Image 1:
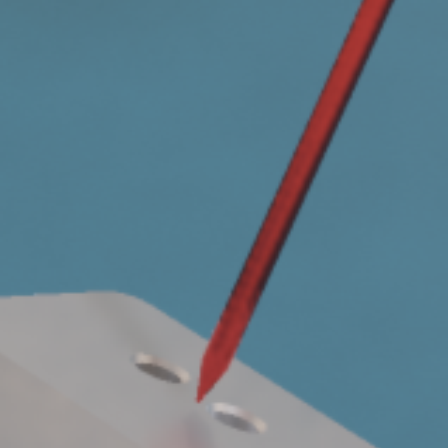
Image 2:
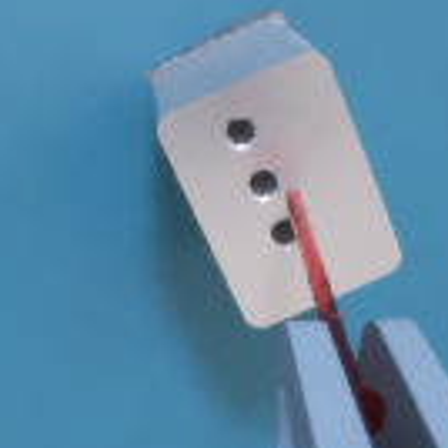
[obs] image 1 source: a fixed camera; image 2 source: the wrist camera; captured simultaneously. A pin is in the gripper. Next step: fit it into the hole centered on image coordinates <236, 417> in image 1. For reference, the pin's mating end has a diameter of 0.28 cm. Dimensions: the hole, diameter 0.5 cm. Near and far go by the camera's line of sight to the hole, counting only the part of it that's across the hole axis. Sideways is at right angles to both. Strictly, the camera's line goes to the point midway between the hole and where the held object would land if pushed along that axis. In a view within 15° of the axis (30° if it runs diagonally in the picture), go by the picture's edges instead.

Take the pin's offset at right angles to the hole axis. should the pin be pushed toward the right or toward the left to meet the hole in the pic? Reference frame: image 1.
toward the right

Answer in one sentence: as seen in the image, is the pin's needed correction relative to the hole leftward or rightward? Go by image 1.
Its needed correction is rightward.

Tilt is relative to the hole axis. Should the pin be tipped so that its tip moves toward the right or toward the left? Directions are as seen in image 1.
Its tip should move toward the right.

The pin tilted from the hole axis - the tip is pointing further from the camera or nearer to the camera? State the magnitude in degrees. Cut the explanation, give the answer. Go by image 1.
2 degrees nearer

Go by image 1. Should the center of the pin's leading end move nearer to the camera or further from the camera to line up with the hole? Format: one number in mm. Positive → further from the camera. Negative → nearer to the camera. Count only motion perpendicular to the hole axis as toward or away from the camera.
2
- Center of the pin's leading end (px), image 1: [197, 401]
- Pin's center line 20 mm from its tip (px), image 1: [279, 220]
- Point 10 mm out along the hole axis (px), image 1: [271, 327]
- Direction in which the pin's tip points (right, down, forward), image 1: [-0.39, 0.89, 0.23]
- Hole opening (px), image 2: [263, 184]
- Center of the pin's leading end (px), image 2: [290, 188]
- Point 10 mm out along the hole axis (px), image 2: [272, 204]
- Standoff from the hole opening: 1 mm
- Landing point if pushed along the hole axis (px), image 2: [289, 186]
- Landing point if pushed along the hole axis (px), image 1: [194, 409]

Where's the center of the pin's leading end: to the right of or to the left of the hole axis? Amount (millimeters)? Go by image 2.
4 mm right

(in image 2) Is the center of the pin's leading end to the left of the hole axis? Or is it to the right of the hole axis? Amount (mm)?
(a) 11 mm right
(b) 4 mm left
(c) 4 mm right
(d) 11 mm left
c
